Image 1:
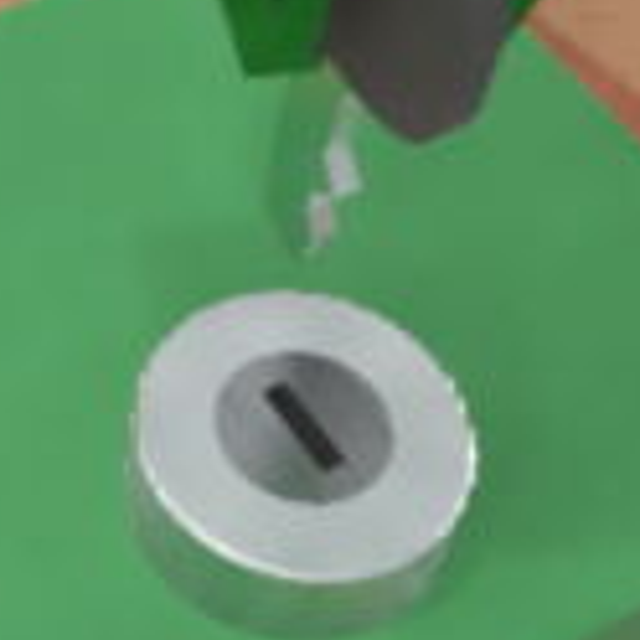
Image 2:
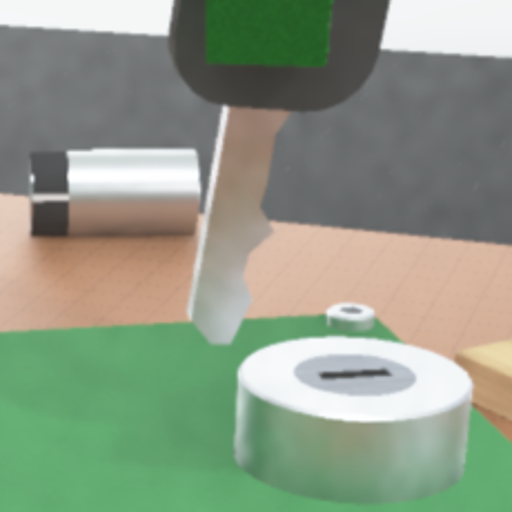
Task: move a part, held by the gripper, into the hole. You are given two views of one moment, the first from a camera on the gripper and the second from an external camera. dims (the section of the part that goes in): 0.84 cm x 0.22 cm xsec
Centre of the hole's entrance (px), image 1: (303, 426)
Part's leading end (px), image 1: (296, 243)
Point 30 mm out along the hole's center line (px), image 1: (366, 199)
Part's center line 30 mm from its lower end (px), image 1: (347, 48)
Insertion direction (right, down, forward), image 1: [0.02, 0.66, 0.75]
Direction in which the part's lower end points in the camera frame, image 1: [0.06, 0.55, 0.83]
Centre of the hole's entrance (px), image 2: (354, 374)
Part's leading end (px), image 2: (218, 340)
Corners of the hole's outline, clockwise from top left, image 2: (316, 373), (385, 369), (393, 376), (322, 380)
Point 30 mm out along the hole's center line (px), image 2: (374, 124)
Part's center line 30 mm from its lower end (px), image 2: (262, 101)
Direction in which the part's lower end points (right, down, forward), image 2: [-0.10, 0.88, 0.46]
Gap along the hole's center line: 1.9 mm
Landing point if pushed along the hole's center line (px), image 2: (217, 355)
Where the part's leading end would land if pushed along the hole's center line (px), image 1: (293, 257)
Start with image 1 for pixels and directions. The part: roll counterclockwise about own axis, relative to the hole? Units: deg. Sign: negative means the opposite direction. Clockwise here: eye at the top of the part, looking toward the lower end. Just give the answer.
-1
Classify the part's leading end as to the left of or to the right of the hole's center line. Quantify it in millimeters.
Left, 4.2 mm
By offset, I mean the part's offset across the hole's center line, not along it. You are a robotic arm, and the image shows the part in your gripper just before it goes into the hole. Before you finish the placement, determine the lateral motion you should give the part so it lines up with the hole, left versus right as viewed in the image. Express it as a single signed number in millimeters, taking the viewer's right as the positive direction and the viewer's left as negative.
+4.2 mm
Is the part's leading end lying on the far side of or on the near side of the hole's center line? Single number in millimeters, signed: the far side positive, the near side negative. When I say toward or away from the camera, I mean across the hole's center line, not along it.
16.4
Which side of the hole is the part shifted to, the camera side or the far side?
The far side, 16.4 mm.
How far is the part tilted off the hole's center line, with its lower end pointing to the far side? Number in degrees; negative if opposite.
8
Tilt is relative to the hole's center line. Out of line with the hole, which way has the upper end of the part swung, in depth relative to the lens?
Toward the lens
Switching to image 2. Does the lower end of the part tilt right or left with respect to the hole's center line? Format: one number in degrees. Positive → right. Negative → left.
-7
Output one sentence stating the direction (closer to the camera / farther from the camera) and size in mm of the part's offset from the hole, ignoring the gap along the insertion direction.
The part is 4.2 mm farther from the camera.
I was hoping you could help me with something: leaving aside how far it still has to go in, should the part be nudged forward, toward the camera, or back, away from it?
forward
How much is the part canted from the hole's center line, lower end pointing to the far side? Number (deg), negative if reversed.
4
